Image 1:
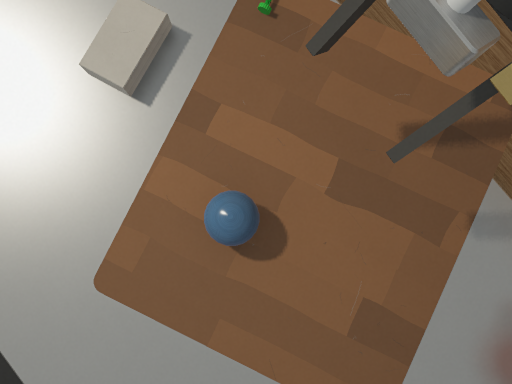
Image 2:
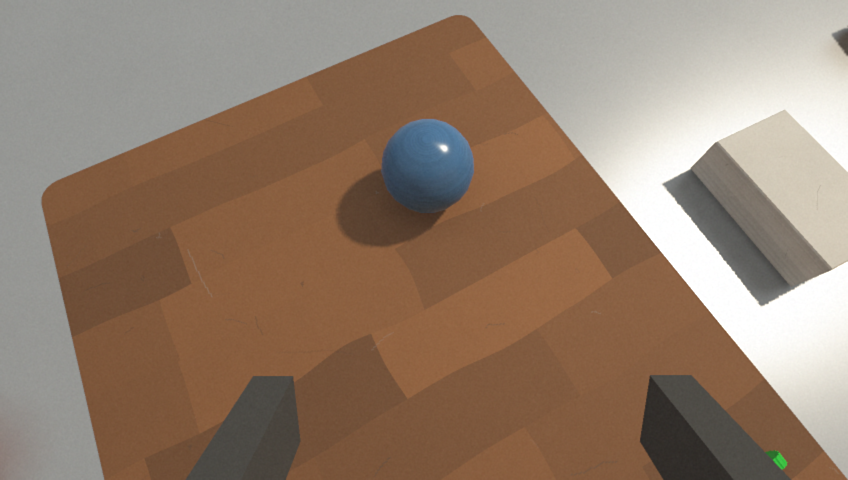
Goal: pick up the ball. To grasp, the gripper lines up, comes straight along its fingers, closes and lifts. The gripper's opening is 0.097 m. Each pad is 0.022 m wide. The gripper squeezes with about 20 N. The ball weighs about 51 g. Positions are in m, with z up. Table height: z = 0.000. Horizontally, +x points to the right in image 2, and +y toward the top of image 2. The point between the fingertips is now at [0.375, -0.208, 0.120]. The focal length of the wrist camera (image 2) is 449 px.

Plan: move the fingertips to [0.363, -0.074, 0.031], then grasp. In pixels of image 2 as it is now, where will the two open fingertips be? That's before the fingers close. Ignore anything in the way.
[345, 169] and [511, 167]

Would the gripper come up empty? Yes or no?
No

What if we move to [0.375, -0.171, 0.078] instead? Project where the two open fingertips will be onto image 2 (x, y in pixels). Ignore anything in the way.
[337, 314] and [579, 312]
